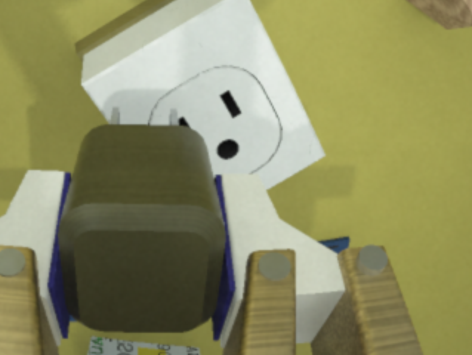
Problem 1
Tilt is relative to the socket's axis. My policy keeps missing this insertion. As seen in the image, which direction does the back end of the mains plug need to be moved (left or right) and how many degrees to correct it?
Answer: Right, 5 degrees
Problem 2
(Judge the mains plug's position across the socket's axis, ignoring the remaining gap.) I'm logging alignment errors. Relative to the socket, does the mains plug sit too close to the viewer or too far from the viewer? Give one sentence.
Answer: It sits too close to the viewer.
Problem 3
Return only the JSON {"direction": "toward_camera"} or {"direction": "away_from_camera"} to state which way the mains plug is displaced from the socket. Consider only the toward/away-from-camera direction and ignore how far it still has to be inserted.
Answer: {"direction": "toward_camera"}
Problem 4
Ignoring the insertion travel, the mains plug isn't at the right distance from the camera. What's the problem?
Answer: It's too close to the camera.
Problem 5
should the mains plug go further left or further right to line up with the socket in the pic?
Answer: further right
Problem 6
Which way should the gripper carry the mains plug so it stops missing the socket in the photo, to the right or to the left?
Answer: It should carry it to the right.
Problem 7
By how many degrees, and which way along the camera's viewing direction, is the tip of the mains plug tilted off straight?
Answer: 4° away from the camera
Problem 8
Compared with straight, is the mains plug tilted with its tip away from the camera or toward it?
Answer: It's tilted with its tip away from the camera.
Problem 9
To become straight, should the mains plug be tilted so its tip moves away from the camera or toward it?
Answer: It should be tilted so its tip moves toward the camera.
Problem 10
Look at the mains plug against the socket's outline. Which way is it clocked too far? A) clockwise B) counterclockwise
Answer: A
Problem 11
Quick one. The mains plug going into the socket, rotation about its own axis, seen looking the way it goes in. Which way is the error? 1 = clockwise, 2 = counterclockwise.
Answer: 1
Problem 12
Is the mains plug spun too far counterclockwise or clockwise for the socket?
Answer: Clockwise
